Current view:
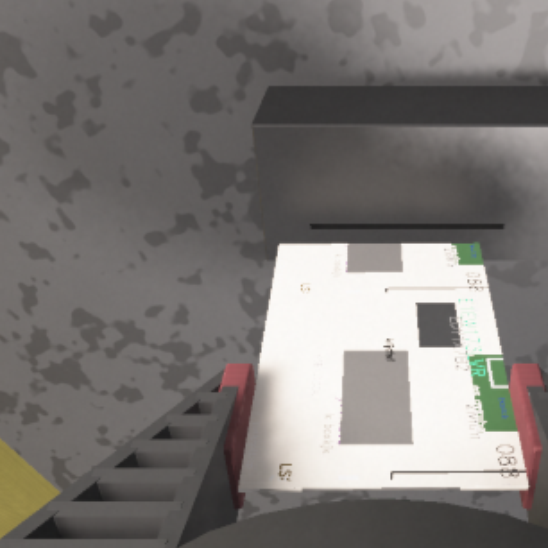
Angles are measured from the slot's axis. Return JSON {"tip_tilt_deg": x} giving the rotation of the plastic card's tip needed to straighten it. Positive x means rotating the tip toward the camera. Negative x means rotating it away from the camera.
{"tip_tilt_deg": -5}

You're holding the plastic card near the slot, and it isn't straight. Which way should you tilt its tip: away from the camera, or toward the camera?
away

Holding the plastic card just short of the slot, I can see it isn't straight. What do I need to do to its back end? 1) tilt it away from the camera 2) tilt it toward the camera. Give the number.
2

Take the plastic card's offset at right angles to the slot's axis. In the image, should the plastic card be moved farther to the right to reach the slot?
Yes
